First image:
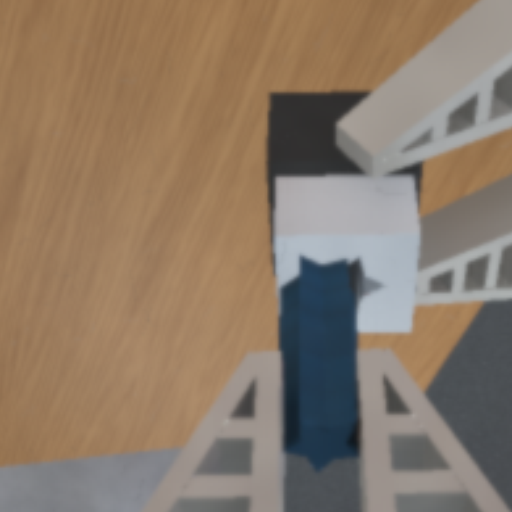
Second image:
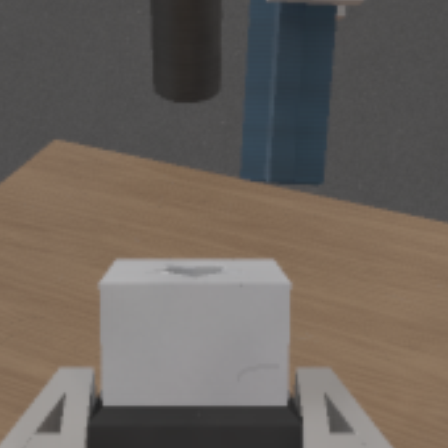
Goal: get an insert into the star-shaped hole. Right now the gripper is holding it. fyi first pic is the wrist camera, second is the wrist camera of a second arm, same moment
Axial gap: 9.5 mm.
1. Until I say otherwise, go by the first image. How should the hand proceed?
Tilt the insert's rear end 3° away from the viewer, pivoting on its tip. Roll it 26° anticlockwise, as seen from its rear end. Move the insert 3.7 mm to the right and 10.4 mm away from the viewer. Then slide it straight in.
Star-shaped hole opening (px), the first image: (346, 286)
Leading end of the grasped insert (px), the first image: (319, 279)
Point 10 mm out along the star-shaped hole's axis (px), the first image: (348, 337)
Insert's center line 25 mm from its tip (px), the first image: (322, 429)
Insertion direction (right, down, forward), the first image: [0.00, -0.76, 0.65]
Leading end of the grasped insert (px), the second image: (285, 182)
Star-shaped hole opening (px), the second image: (195, 270)
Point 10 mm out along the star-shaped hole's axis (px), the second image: (195, 178)
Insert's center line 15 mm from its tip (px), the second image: (295, 43)
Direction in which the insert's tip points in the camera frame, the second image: [-0.05, 0.97, 0.24]
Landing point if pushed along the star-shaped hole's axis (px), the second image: (283, 266)
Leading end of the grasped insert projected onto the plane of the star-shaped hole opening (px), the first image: (318, 231)
